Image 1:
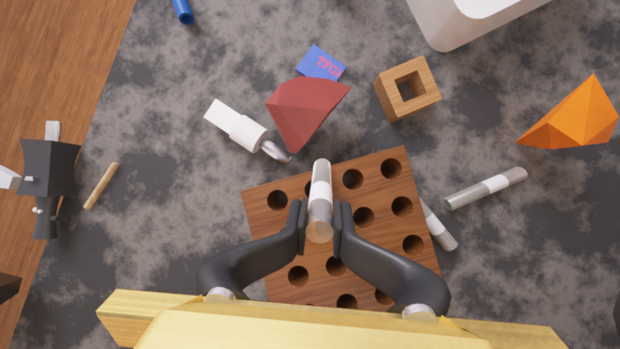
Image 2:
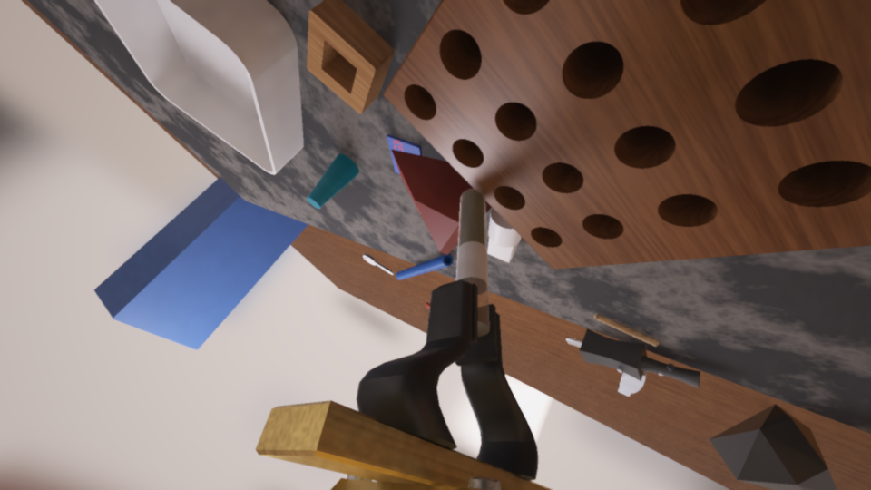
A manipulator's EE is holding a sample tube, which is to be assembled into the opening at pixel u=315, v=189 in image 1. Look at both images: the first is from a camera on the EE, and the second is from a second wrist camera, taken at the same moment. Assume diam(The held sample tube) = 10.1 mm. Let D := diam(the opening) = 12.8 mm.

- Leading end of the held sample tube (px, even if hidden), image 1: [322, 165]
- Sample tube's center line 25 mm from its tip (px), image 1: [321, 186]
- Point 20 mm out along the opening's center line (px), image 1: [315, 190]
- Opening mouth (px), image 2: [509, 198]
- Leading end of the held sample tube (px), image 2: [472, 197]
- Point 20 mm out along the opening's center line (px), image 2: [486, 237]
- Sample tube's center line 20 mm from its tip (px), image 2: [472, 232]
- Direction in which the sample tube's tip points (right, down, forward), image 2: [0.10, -0.75, 0.65]
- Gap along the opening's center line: 0.23 cm
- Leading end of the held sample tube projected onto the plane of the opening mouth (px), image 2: [475, 193]
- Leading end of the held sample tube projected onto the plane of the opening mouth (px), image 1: [321, 166]

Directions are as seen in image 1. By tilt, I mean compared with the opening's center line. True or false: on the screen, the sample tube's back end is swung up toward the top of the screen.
False

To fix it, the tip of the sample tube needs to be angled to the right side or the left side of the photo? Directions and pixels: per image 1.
It needs to be angled to the left side.

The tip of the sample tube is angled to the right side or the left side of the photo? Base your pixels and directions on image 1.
It is angled to the right side.

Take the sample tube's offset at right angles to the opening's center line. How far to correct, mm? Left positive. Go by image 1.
4.2 mm

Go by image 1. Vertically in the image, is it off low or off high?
High

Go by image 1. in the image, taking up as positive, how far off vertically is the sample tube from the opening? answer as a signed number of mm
+14.3 mm

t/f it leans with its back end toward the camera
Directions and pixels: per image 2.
true

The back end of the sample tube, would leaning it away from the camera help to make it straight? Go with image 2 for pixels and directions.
Yes

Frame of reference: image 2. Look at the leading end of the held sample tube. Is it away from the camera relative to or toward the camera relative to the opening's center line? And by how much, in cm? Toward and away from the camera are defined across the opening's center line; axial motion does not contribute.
0.82 cm away

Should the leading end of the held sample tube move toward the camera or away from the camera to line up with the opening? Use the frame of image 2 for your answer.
Toward

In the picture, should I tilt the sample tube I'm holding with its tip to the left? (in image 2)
No
